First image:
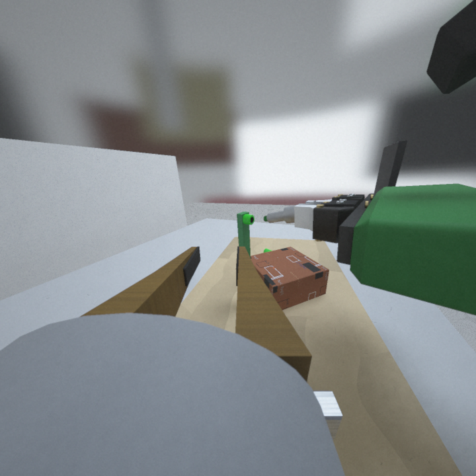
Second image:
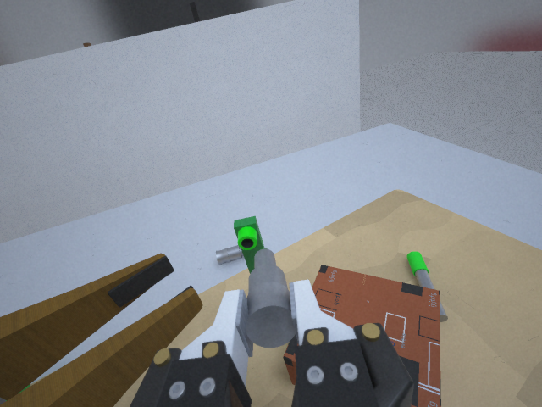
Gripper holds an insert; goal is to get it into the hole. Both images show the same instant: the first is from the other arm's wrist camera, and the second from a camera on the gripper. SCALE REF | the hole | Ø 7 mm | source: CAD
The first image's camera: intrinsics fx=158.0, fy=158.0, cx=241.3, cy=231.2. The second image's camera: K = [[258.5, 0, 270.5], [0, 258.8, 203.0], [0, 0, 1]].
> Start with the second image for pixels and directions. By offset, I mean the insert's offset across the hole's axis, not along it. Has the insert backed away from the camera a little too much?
No
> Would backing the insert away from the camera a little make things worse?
No
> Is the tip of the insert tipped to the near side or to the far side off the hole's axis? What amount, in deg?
far side, 15 deg
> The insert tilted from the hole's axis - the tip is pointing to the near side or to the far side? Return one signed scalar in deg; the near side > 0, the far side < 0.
-15
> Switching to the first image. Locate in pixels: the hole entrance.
[251, 219]
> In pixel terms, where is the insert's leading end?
[264, 218]
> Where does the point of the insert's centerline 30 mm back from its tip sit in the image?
[291, 214]
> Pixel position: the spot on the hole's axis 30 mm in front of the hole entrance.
[277, 223]
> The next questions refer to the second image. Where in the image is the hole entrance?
[247, 243]
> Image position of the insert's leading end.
[264, 252]
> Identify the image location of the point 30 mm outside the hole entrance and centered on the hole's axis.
[247, 286]
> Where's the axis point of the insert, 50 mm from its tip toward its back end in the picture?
[271, 322]
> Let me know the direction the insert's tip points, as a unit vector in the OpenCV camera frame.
[-0.08, -0.30, 0.95]
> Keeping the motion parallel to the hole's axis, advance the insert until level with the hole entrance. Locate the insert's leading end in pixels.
[263, 239]
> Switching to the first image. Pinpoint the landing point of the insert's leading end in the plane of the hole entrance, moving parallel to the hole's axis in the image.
[256, 217]
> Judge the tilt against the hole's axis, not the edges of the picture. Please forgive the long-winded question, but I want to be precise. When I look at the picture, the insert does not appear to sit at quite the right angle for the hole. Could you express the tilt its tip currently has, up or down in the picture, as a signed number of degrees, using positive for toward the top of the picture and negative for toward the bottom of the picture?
-15°
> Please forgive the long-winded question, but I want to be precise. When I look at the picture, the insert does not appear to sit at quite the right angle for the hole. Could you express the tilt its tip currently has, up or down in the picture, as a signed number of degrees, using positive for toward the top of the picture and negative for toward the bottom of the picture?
-15°
